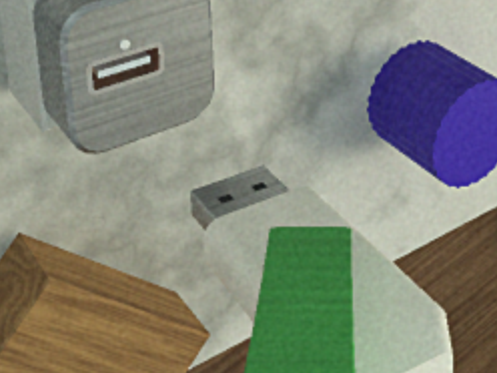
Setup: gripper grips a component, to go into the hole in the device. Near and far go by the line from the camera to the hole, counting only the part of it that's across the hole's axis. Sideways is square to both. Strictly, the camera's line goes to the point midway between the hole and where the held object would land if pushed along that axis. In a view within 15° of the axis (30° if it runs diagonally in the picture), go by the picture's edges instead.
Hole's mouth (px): (126, 68)
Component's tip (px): (228, 189)
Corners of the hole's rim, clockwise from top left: (91, 66), (158, 46), (159, 69), (93, 90)
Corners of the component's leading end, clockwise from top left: (189, 190), (264, 164), (266, 189), (191, 216)
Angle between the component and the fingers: 32°
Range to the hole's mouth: 20.4 cm
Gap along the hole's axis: 41 mm
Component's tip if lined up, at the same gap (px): (230, 167)
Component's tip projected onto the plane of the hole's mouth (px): (125, 88)
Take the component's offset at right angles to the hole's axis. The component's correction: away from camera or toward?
Toward the camera.
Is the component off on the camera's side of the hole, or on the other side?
the other side
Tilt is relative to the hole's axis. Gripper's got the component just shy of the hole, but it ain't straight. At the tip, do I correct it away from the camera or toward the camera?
Toward
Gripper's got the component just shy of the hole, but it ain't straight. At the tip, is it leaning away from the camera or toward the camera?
Away
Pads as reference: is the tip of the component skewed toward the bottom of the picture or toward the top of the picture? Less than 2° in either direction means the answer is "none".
Down
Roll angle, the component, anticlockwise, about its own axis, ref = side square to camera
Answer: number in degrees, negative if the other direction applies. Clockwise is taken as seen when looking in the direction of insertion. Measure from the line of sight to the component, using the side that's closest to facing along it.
-32
